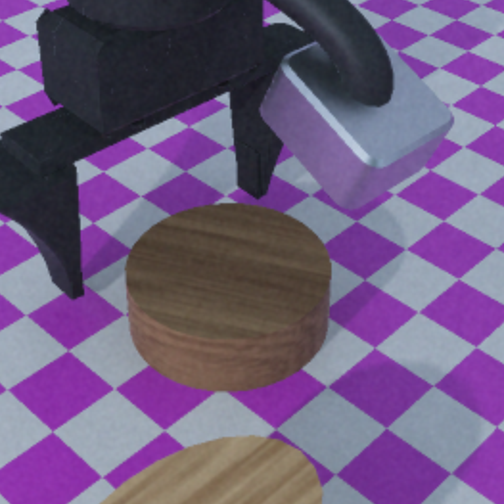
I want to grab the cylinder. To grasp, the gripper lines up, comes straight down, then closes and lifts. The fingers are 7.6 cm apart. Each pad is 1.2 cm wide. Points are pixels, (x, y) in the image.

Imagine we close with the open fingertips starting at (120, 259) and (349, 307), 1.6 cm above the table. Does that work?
Yes
